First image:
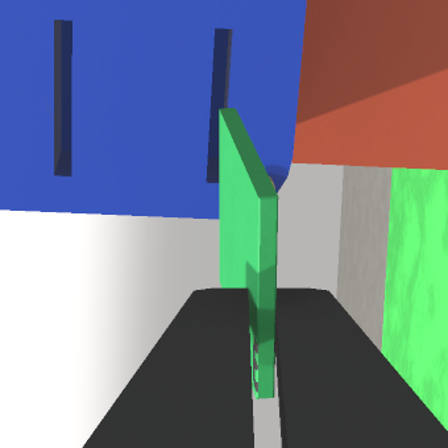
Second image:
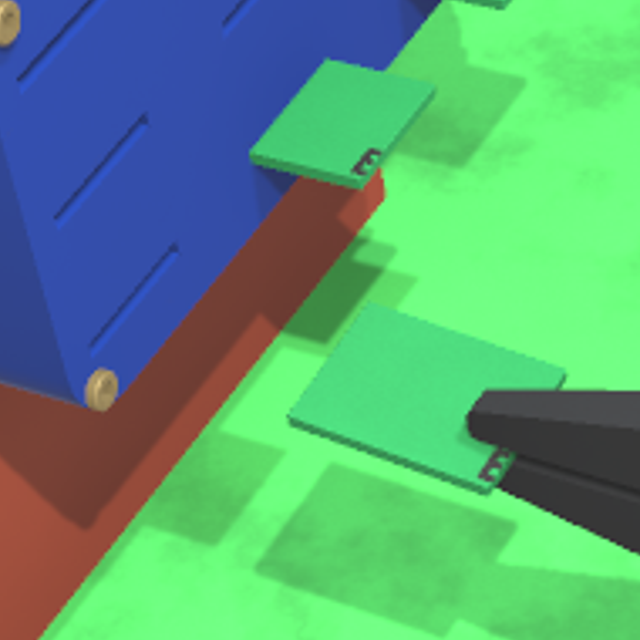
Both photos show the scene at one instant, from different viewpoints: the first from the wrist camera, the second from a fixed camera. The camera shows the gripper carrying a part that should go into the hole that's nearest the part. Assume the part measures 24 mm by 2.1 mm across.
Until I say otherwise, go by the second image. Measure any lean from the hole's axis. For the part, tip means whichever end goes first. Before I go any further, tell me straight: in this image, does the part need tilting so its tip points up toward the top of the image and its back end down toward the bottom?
No
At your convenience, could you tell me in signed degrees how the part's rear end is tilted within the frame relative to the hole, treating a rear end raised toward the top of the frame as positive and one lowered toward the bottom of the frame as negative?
-4°
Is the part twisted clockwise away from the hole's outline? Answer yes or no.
No
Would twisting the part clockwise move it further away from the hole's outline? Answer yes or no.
No
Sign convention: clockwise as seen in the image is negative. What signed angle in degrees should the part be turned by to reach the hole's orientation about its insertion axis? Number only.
-4
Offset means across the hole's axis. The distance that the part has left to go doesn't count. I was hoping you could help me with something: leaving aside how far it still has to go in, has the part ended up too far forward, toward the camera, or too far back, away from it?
forward
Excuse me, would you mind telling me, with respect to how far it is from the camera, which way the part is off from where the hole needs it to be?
Too near the camera
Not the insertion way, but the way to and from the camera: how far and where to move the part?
1.3 mm farther from the camera
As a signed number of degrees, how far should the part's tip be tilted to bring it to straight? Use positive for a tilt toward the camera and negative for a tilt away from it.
-4°
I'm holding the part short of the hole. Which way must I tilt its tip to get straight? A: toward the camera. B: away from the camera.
B
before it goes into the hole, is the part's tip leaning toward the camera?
yes
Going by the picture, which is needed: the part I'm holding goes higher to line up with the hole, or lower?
higher
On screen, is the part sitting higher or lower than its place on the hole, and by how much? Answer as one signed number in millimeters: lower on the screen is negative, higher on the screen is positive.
-1.5 mm
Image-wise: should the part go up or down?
Up
